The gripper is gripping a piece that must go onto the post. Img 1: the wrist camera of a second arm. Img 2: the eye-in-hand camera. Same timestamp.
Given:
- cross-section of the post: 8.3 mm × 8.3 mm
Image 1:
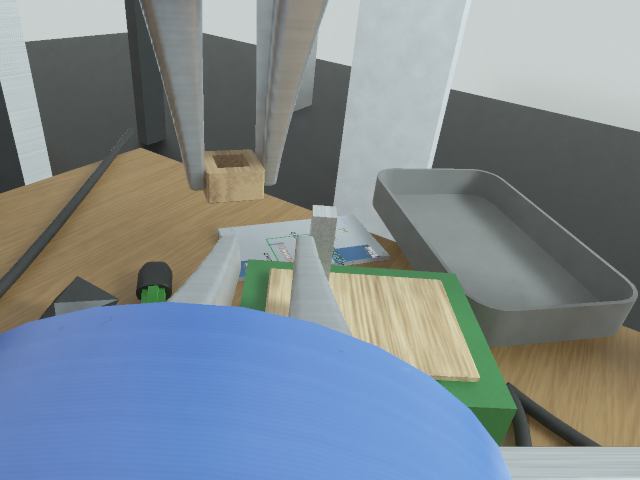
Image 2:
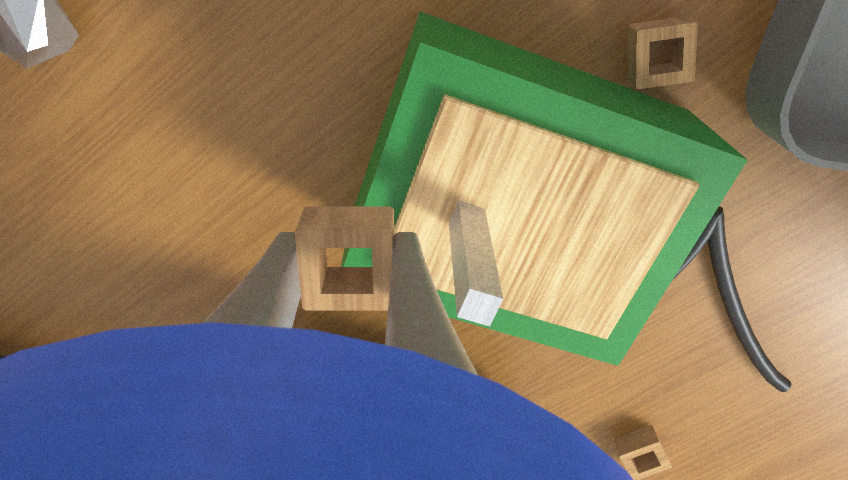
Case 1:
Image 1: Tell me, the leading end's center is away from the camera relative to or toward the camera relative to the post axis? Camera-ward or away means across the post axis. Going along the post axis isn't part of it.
away
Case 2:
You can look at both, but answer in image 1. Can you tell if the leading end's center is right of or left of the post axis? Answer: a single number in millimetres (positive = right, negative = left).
-33.1
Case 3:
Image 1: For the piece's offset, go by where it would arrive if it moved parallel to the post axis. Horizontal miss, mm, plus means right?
-33.1 mm
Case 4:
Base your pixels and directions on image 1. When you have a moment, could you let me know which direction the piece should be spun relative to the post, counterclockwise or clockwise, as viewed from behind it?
Clockwise
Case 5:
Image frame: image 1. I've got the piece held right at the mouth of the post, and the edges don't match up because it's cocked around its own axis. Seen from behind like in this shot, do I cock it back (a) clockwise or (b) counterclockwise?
a
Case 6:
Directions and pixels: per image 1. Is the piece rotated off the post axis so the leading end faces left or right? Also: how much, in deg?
0 degrees
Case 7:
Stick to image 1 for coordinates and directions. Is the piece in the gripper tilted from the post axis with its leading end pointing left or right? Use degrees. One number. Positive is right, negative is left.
0
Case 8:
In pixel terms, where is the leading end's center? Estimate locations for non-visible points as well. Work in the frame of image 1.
(230, 189)
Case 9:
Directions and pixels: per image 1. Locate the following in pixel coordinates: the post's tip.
(324, 211)
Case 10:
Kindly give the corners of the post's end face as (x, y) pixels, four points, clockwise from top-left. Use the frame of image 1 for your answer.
(312, 204), (336, 206), (337, 218), (313, 216)
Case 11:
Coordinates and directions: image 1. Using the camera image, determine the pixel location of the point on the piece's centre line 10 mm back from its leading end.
(230, 163)
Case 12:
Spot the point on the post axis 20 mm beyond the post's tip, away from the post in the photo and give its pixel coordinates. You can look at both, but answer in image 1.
(331, 157)
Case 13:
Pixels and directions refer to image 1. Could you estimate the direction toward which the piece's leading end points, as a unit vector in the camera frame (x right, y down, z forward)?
[-0.10, 0.85, 0.52]
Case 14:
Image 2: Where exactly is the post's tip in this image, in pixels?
(480, 307)
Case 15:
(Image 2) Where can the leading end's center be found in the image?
(350, 245)
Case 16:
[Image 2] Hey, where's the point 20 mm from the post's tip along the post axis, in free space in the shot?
(488, 363)
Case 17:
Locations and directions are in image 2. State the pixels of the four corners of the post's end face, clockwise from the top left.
(469, 288), (503, 298), (489, 326), (457, 317)
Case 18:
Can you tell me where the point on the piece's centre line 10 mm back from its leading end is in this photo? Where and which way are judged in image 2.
(346, 269)
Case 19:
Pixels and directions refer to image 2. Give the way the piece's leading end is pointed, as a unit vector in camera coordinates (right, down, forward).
[-0.01, -0.48, 0.88]
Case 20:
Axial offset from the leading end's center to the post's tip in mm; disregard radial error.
1.9 mm
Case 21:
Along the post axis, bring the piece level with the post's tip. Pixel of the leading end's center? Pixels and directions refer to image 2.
(351, 241)
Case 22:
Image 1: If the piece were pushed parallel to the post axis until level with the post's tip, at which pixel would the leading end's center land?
(230, 194)
